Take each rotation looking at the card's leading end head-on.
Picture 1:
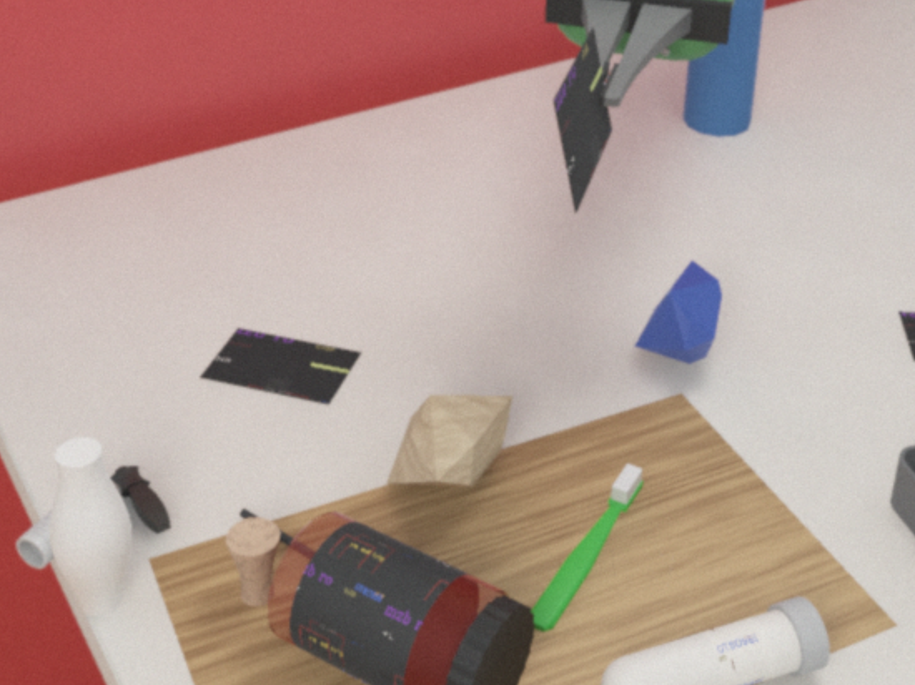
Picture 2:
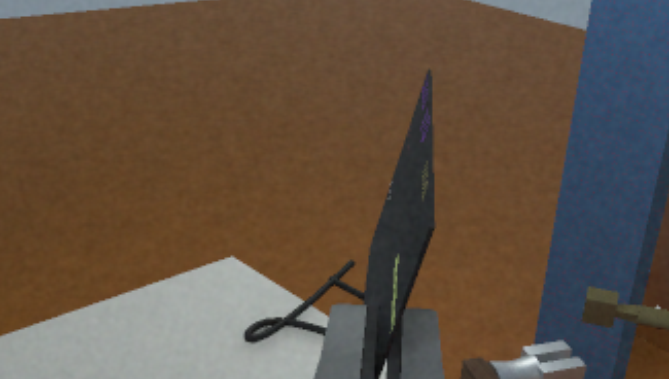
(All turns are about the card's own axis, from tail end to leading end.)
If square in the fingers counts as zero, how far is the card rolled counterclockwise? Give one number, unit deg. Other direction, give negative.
13

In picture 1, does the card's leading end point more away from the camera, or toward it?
Toward

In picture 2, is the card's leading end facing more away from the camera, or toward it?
Away
